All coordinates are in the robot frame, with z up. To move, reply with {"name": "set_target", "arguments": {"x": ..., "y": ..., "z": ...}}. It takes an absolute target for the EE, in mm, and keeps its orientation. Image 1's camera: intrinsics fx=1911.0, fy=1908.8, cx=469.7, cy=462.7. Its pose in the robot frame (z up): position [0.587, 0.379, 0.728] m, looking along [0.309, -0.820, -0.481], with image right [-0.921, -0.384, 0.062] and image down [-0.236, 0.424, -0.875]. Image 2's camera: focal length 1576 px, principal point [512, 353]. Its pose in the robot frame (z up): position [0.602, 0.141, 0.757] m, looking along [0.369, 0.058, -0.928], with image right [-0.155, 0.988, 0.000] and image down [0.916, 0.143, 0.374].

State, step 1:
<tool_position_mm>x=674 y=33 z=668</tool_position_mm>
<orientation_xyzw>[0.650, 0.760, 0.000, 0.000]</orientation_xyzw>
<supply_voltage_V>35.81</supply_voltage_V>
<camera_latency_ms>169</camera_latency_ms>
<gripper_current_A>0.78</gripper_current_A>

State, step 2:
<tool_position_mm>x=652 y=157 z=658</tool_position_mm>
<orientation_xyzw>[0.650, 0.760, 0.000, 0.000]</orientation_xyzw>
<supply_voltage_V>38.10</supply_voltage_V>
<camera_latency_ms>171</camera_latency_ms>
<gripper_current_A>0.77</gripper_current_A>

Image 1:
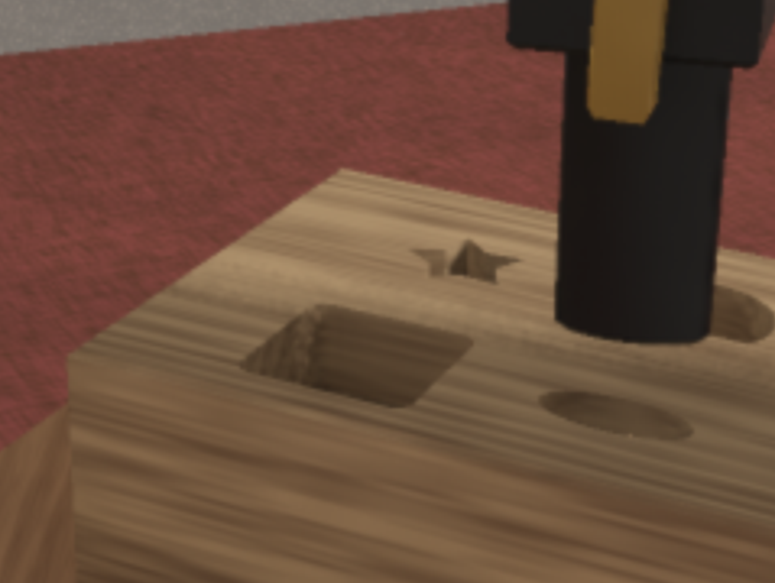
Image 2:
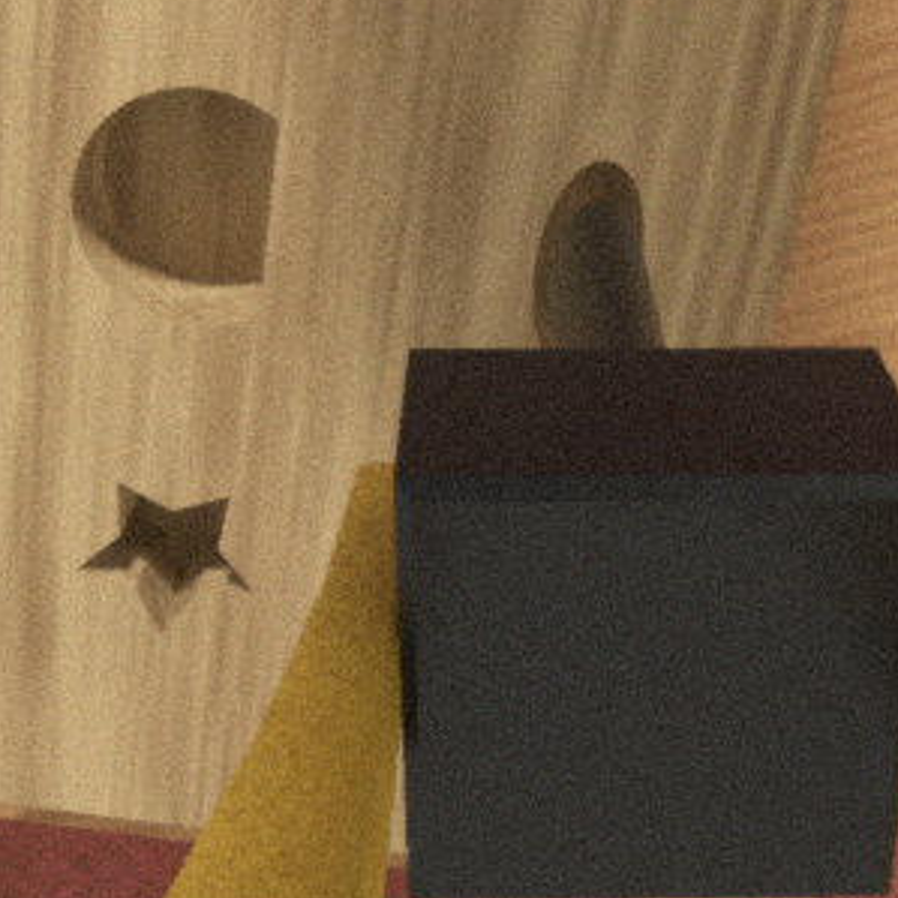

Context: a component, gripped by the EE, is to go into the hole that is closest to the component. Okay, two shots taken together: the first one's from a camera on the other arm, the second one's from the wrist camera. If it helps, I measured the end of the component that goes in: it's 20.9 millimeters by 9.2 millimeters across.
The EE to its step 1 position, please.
{"name": "set_target", "arguments": {"x": 674, "y": 33, "z": 668}}
